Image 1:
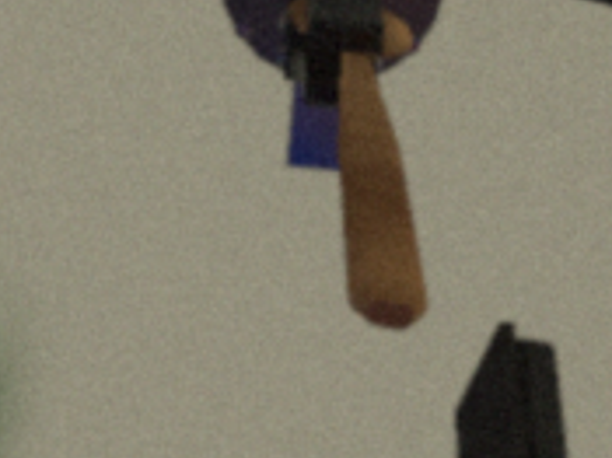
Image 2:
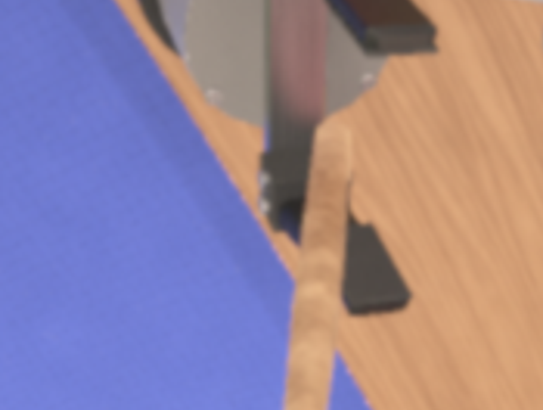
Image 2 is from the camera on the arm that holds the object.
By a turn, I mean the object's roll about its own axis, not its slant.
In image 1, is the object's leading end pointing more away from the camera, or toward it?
Toward
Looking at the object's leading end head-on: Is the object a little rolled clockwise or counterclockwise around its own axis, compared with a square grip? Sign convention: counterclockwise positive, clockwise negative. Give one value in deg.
-8
